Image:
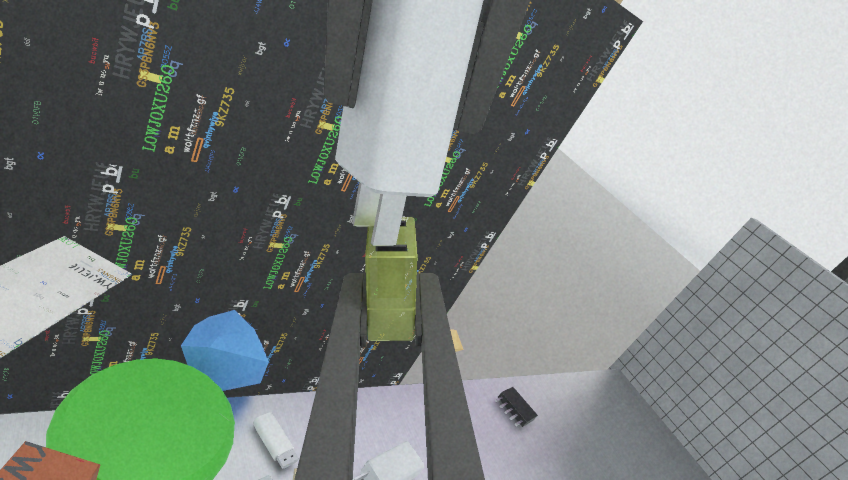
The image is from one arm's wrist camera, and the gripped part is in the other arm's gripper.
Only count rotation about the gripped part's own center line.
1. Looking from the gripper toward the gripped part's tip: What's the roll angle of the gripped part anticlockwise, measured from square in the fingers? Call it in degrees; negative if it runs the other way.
25
